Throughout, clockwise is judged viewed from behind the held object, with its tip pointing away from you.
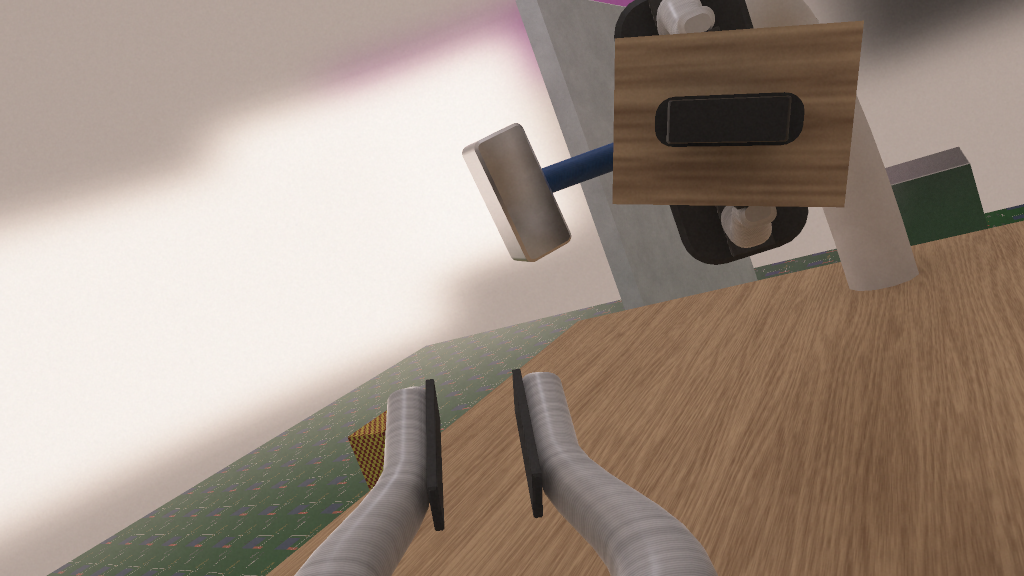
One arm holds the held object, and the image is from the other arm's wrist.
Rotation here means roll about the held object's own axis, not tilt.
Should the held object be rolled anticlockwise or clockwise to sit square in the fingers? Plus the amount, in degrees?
20 degrees clockwise
